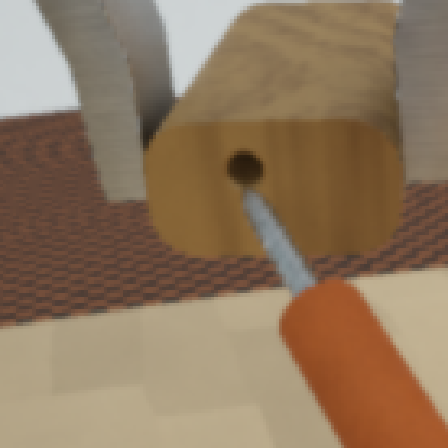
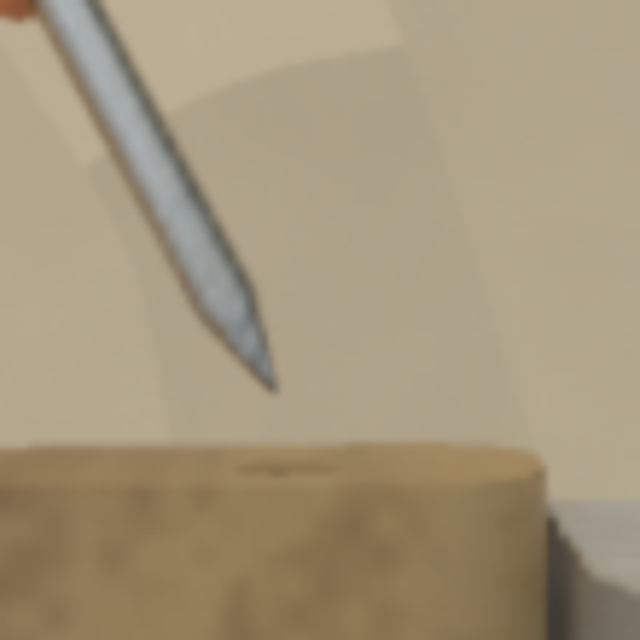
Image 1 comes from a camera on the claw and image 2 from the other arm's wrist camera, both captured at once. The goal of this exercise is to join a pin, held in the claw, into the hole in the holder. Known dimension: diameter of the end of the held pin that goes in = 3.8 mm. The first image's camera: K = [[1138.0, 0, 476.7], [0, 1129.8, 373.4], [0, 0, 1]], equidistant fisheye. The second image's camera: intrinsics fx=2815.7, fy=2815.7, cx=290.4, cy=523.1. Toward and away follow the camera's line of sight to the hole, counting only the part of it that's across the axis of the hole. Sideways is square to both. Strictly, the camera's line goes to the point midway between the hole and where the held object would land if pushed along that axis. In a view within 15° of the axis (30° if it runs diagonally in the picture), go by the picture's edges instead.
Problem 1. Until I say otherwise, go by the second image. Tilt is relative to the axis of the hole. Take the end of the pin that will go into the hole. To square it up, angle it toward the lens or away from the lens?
Away from the lens
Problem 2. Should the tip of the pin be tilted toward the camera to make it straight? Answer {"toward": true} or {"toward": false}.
{"toward": false}
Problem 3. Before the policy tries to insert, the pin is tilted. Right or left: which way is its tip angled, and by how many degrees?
Right, 27 degrees
